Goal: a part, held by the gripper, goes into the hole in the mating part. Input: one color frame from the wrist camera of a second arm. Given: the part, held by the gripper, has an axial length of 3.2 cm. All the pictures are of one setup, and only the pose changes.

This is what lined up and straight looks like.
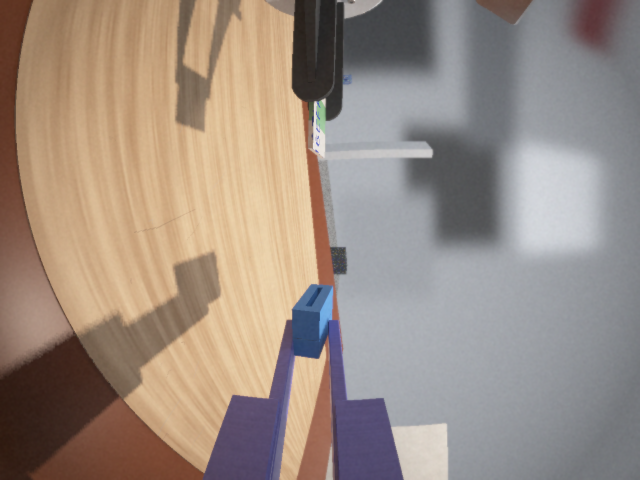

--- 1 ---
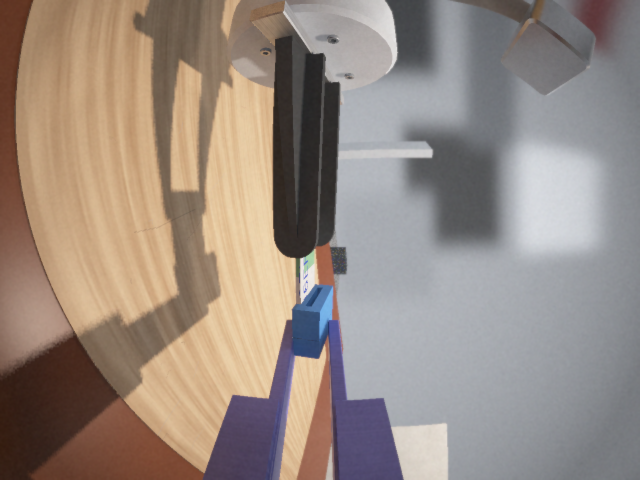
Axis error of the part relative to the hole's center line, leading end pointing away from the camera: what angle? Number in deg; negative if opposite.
0
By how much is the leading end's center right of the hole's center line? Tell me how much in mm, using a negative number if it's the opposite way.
-4
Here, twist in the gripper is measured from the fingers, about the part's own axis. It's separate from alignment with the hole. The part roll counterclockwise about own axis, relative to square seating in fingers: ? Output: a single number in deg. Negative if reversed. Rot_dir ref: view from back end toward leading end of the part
5

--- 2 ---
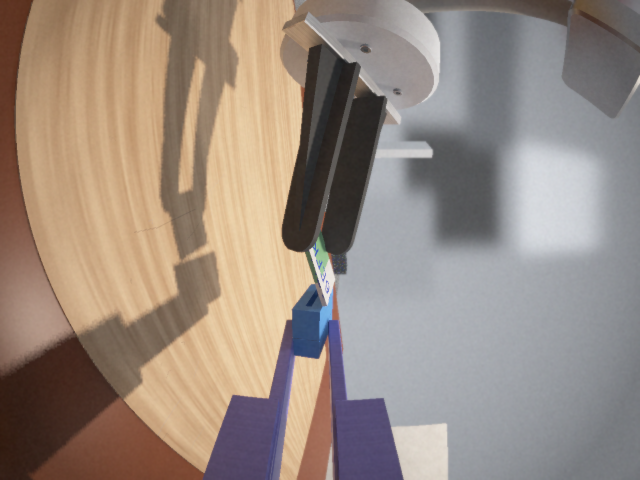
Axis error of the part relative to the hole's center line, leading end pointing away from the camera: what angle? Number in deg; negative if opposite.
8
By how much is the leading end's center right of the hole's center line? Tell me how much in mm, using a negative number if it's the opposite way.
7
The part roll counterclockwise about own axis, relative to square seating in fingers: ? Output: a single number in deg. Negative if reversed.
22

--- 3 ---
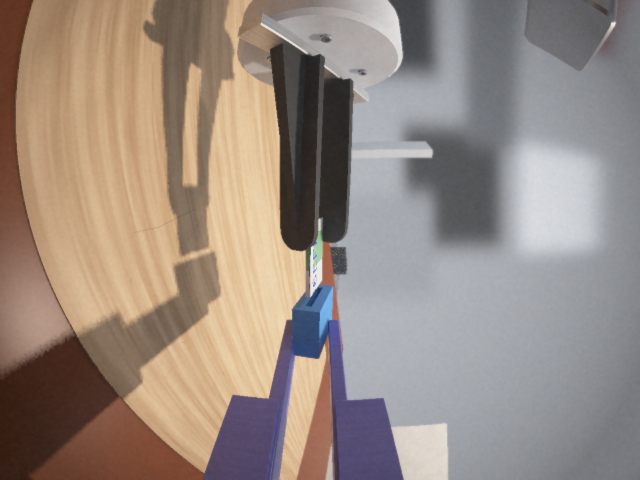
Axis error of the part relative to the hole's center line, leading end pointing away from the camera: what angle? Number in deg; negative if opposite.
0
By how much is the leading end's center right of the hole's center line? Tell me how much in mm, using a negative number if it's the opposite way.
0
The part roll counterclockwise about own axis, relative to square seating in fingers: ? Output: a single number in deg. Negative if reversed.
22

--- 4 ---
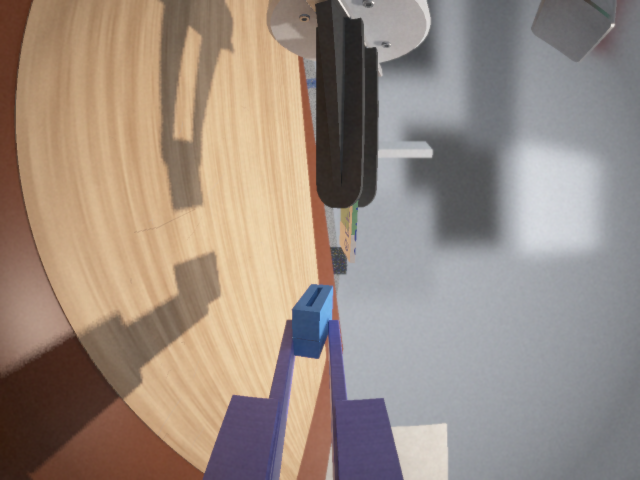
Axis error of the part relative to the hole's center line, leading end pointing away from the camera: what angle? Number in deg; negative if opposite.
9
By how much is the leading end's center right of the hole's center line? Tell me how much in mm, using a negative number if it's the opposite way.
14
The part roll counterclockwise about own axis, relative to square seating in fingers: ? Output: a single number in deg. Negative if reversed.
31

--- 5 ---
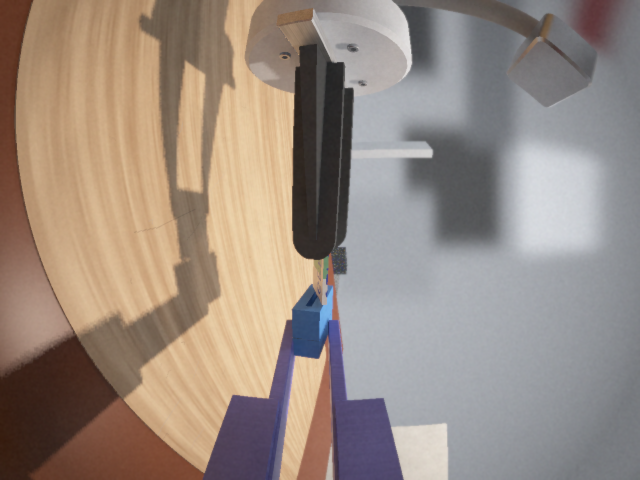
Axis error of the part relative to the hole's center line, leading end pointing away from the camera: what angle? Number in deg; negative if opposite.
0
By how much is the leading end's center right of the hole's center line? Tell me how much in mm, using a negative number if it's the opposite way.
2
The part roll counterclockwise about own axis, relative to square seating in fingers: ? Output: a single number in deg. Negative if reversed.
26

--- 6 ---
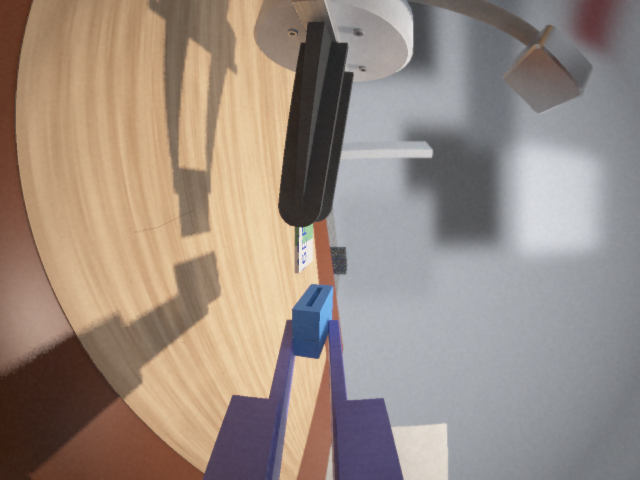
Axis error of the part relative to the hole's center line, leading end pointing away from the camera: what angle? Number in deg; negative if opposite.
0
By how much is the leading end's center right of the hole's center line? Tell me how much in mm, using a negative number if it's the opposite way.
-5
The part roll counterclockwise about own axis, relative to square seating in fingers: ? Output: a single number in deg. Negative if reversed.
0

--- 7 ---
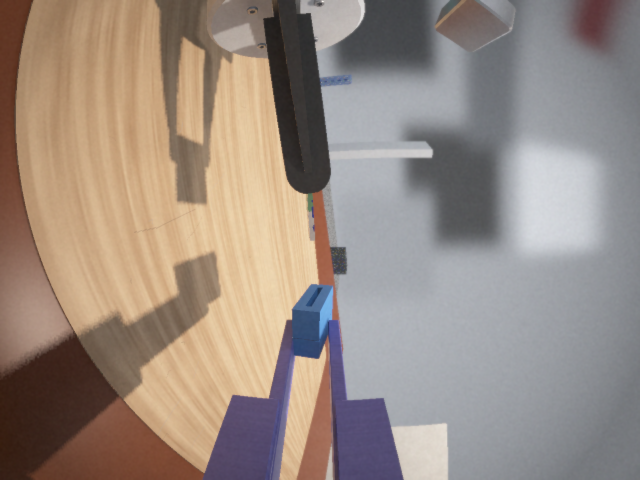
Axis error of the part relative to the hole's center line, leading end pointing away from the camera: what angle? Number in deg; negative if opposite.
-1
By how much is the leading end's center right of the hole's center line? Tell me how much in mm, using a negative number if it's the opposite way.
-2
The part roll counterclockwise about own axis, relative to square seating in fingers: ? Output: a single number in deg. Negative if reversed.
0
